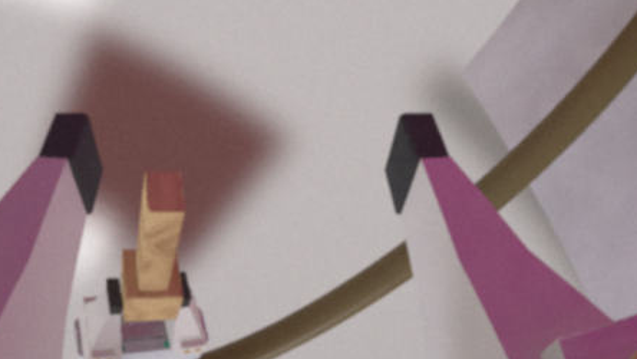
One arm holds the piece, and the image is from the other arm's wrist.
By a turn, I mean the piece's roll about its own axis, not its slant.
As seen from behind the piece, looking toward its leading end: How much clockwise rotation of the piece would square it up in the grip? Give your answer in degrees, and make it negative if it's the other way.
5

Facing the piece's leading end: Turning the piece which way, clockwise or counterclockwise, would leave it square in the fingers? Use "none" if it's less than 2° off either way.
counterclockwise
